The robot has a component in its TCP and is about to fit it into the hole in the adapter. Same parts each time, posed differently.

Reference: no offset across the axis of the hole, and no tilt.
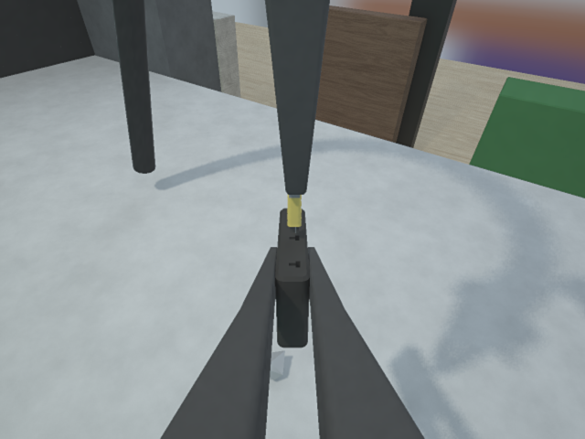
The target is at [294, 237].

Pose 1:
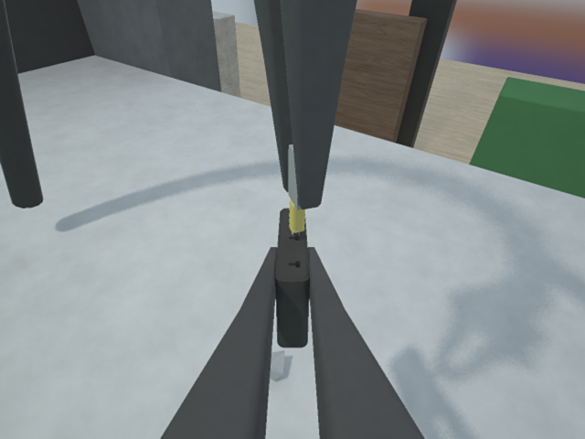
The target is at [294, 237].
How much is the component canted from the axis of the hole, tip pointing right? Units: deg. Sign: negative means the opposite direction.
-1
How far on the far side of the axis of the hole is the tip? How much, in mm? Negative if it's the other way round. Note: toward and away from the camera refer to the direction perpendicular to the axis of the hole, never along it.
0.1
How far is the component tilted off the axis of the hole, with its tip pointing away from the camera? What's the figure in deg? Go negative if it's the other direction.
14

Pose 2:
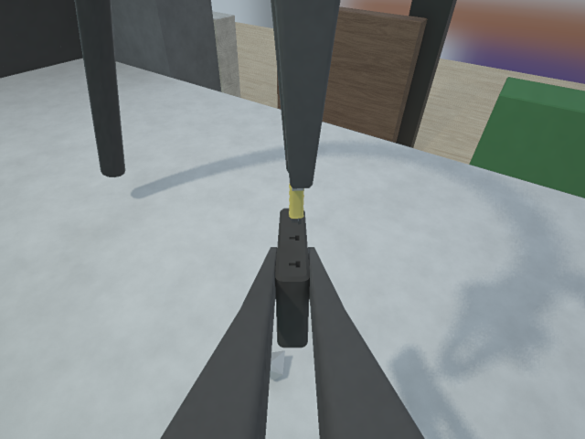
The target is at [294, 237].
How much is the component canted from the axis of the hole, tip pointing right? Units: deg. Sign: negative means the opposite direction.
0
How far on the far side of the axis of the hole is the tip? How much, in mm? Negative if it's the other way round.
-3.1
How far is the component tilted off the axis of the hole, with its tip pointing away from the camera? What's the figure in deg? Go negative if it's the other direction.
8

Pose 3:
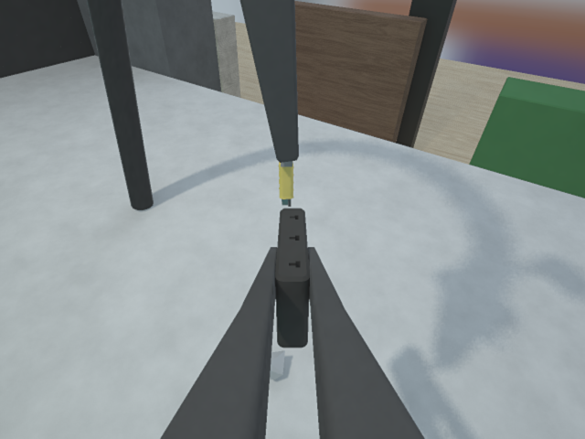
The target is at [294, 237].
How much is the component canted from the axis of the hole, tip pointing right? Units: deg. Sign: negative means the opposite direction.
0
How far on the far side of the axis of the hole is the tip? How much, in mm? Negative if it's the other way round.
-0.4
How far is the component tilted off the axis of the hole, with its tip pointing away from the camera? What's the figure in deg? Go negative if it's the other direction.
0

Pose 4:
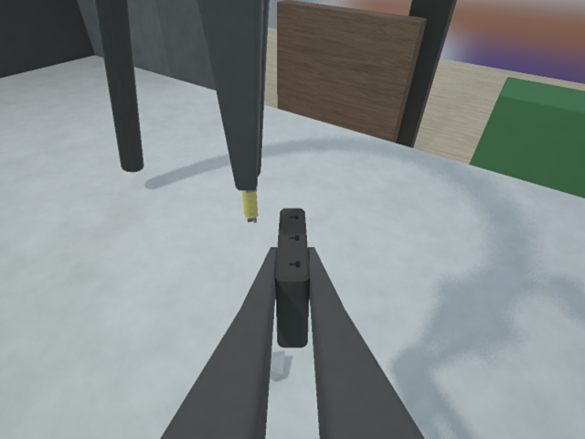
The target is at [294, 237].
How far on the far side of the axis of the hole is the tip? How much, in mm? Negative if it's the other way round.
7.6
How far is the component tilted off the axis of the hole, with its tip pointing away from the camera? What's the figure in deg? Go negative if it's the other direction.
9

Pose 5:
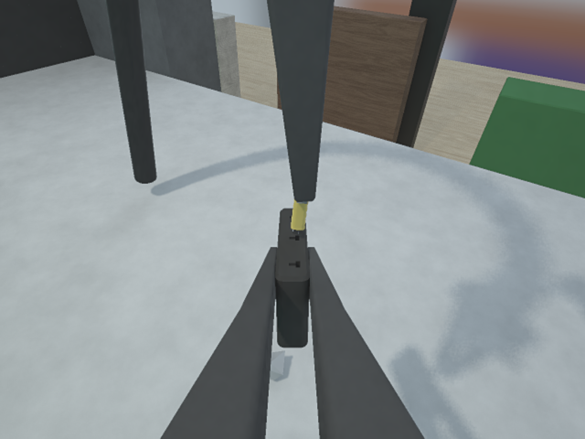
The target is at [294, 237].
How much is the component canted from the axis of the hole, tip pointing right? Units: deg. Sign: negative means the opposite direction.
-6
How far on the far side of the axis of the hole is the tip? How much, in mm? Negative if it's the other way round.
0.9
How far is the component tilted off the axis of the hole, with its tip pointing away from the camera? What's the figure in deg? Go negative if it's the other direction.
5

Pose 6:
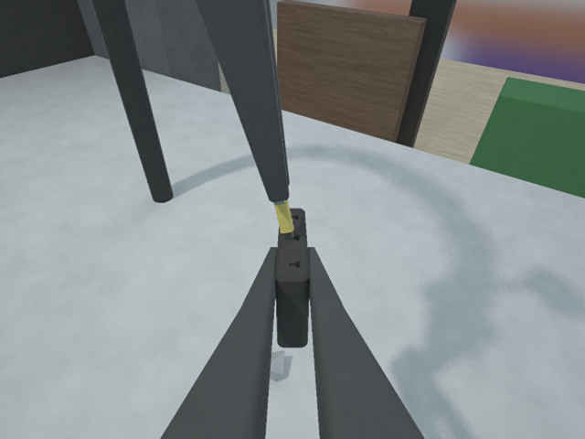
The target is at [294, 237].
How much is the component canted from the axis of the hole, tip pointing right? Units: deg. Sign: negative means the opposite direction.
11
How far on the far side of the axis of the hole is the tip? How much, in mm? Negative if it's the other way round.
-0.1
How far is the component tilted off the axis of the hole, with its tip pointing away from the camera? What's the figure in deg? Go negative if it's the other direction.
-1
